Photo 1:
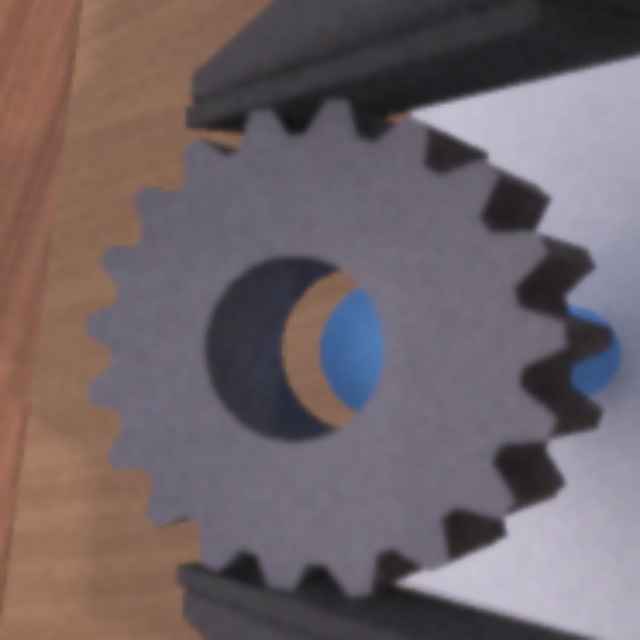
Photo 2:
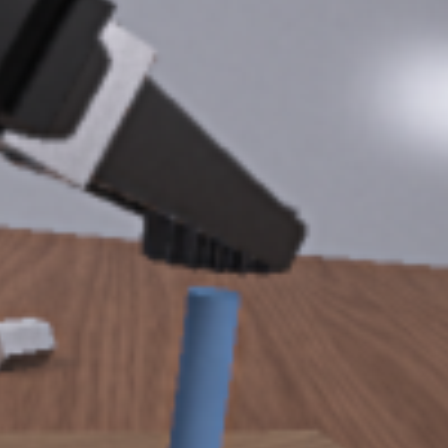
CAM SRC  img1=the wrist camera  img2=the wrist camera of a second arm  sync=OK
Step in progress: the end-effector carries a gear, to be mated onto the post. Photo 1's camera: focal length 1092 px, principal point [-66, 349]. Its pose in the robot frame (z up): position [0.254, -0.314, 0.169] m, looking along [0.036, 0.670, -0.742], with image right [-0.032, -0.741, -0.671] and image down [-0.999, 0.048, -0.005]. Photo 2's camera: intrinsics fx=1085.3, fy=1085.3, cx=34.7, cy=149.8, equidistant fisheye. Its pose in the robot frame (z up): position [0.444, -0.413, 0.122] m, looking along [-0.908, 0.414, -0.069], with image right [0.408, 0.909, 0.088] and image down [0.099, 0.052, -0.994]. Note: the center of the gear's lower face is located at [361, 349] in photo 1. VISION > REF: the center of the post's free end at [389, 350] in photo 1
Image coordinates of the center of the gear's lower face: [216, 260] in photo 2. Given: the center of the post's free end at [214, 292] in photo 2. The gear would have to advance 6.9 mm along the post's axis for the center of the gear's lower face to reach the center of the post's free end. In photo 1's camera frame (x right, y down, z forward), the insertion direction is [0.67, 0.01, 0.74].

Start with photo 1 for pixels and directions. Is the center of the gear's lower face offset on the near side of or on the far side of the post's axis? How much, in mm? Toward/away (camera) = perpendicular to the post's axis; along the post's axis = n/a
0.4 mm to the near side
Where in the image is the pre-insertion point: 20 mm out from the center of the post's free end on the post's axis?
[279, 349]
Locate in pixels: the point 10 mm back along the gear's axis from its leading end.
[305, 348]
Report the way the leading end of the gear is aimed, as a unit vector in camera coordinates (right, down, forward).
[0.67, 0.01, 0.74]
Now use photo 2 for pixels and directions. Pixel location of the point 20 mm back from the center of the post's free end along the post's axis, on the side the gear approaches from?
[224, 199]
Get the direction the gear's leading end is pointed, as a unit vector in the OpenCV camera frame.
[-0.09, 0.99, 0.07]
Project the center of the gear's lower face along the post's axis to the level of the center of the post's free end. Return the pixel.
[212, 292]
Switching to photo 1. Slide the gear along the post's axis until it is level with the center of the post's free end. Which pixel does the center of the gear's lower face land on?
[394, 350]
